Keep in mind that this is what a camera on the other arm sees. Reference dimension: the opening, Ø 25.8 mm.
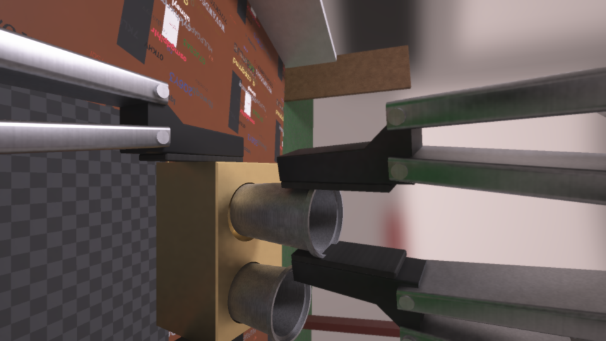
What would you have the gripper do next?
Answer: It's lined up and straight, so push it straight in.
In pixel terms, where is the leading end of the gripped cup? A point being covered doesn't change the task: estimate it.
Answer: (248,209)
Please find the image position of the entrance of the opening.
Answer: (248,211)
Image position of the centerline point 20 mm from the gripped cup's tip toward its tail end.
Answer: (286,213)
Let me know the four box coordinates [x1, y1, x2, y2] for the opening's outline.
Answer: [227, 182, 266, 241]
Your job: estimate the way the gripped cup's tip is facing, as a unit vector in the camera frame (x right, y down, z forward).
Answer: [-0.86, 0.00, 0.51]
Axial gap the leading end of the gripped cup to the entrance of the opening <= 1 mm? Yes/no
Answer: Yes
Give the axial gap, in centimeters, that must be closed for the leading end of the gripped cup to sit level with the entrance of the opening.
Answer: 0.01 cm
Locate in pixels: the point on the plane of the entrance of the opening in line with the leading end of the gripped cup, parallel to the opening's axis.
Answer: (248,209)
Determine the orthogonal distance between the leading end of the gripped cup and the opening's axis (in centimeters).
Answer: 0.10
